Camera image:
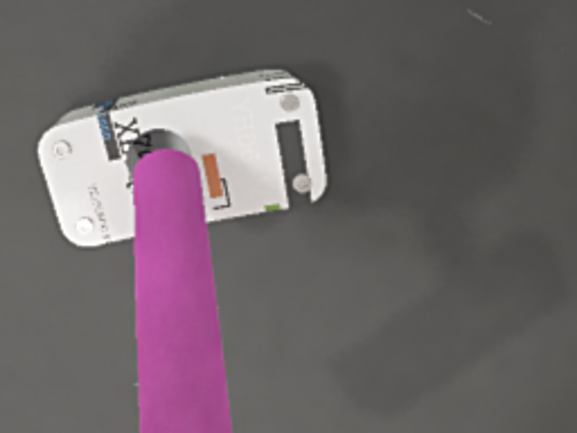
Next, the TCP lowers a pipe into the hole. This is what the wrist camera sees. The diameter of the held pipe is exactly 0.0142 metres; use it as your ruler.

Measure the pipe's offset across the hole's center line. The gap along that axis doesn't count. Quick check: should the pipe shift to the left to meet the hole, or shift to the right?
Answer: It should shift to the left.

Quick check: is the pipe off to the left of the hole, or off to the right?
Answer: It's off to the right.

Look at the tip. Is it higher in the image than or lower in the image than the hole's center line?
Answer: lower

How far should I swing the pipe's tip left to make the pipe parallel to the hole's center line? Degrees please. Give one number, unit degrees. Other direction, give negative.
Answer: -4

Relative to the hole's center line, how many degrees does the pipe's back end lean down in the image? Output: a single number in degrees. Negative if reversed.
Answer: 24

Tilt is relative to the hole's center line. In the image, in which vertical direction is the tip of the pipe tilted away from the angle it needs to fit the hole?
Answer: Up

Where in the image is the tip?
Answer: (166, 175)

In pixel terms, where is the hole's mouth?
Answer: (158, 159)

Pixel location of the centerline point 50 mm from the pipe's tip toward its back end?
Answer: (180, 363)

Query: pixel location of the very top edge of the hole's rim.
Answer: (158, 128)

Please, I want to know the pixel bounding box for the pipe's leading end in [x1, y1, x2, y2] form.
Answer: [133, 149, 200, 200]

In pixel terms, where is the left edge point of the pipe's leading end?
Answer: (133, 177)

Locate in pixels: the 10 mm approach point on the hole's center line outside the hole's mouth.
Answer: (156, 170)

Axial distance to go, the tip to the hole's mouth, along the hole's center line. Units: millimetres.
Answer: Hard to tell when looking along the axis: roughly 4 to 20 mm. A side view would settle it.

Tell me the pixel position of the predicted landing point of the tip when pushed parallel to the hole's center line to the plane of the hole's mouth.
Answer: (167, 167)

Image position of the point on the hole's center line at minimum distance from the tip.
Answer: (157, 167)
